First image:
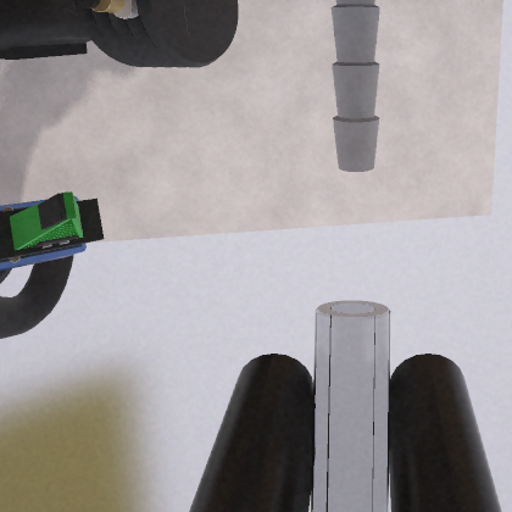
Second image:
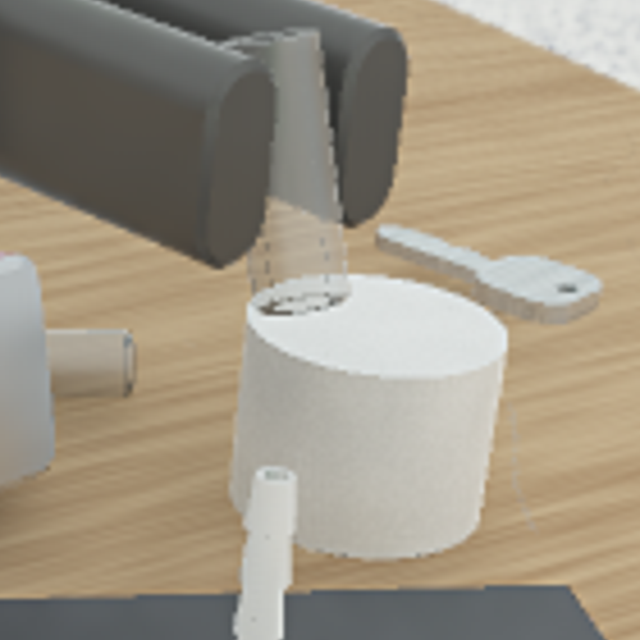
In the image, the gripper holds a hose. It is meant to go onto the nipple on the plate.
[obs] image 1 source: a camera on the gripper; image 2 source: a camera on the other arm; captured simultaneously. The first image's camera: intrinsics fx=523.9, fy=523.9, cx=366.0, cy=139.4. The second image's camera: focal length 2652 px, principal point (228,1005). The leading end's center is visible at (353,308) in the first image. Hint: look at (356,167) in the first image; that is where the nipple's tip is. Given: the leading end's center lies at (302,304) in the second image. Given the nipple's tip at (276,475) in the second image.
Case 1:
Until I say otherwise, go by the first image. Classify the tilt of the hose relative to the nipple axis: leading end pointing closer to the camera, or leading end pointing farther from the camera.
farther

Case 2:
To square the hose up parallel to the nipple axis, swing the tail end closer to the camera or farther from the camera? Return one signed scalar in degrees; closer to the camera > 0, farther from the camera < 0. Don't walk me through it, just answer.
-17

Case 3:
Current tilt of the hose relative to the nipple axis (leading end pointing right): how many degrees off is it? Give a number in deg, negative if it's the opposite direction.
1

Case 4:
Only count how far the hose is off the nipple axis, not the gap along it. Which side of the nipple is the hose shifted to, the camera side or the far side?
The far side, 1.4 mm.

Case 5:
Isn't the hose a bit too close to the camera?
No

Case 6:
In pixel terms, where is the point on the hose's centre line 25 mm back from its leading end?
(349,501)

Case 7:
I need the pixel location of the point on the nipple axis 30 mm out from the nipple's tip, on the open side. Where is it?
(357,377)

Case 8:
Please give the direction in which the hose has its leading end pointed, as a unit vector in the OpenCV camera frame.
[0.02, -1.00, 0.09]

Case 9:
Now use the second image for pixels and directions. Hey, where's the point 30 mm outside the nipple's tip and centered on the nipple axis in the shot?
(305,209)

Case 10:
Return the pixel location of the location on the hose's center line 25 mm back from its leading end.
(270,56)

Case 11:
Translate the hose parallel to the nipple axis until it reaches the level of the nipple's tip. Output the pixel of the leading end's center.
(282,481)

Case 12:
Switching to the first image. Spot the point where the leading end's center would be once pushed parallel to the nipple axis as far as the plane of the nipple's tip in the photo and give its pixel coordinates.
(352,164)

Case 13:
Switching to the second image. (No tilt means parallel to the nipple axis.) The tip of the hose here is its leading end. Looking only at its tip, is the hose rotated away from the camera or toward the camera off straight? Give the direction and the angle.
Toward the camera, 10°

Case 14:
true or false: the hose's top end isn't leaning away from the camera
false
